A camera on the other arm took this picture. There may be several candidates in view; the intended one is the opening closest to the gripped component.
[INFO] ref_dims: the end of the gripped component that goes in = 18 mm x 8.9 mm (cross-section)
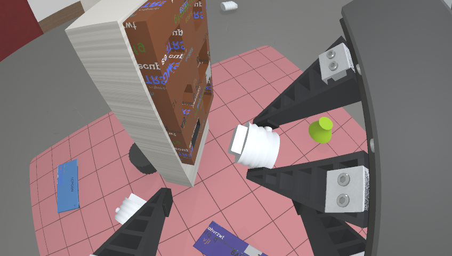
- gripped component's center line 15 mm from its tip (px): [253, 146]
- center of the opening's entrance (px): [196, 133]
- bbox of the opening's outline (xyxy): [191, 117, 200, 148]
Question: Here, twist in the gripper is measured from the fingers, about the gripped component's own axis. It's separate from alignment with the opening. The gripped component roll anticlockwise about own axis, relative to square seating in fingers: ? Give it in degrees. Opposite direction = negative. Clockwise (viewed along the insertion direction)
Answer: 5
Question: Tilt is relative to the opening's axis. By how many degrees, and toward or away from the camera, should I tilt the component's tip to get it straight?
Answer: 16 degrees, away from the camera.
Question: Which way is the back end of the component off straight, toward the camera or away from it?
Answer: Away from the camera, by 16°.
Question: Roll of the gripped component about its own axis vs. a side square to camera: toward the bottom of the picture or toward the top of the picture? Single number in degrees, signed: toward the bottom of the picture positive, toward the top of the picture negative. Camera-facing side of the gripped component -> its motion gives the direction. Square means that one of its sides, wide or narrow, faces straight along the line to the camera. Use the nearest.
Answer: -17
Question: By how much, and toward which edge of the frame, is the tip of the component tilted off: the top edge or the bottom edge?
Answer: 11° toward the top edge
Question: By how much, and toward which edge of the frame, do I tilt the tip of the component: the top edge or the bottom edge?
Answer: 11° toward the bottom edge
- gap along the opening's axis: 23.8 mm
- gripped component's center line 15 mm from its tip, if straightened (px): [255, 142]
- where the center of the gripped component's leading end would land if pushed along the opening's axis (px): [196, 133]
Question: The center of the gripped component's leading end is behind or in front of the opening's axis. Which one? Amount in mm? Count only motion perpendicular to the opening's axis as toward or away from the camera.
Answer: Hard to tell from this view: somewhere between 0.0 mm and 12.0 mm behind. A closer look or another angle would help.
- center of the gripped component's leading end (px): [232, 138]
